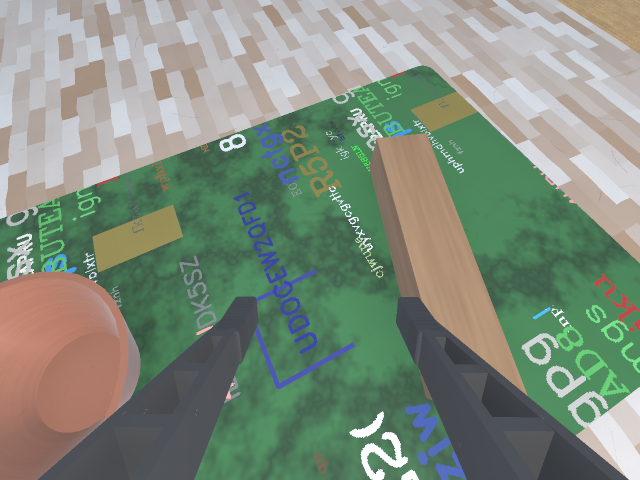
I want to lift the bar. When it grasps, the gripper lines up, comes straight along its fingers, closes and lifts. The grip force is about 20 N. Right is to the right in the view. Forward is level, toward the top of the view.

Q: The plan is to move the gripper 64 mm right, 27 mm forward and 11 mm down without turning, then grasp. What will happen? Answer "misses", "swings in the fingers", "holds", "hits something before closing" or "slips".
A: misses

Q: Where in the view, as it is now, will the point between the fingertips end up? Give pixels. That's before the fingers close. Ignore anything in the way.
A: (445, 260)

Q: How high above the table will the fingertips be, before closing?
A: 40 mm
